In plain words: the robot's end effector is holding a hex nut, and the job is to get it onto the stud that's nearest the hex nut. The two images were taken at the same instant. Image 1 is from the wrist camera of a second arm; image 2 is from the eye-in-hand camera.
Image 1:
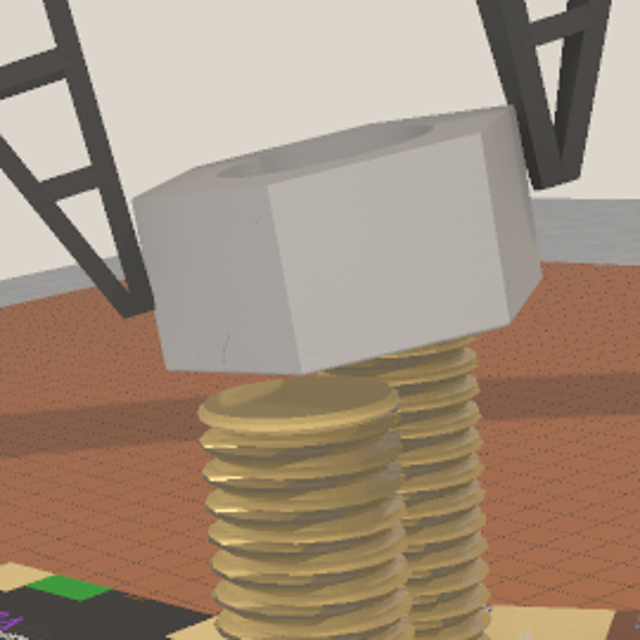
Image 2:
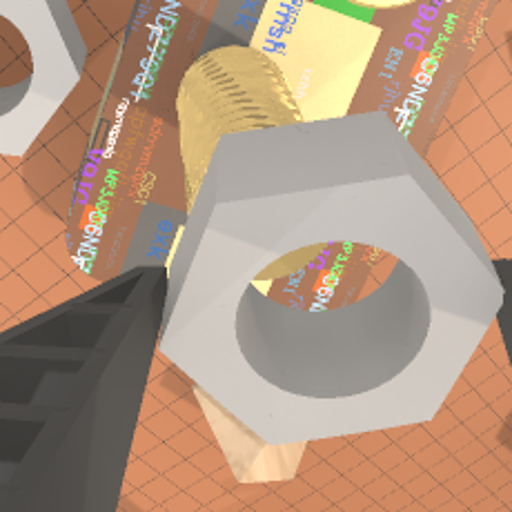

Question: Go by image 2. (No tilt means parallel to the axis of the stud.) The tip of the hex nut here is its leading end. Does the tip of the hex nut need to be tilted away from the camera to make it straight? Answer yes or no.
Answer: no
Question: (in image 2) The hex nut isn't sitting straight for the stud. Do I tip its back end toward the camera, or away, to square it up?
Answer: Away
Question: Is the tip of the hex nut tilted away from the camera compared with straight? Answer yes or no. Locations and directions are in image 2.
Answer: yes
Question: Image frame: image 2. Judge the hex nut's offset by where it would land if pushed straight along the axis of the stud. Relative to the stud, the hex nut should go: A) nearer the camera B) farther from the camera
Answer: A
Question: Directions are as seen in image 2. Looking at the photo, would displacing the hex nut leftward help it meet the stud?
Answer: Yes
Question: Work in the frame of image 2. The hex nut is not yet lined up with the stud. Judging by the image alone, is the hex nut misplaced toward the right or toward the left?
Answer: Toward the right
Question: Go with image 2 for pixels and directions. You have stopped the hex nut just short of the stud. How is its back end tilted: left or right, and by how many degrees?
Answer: Left, 6°
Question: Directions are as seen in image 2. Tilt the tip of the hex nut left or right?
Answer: Left
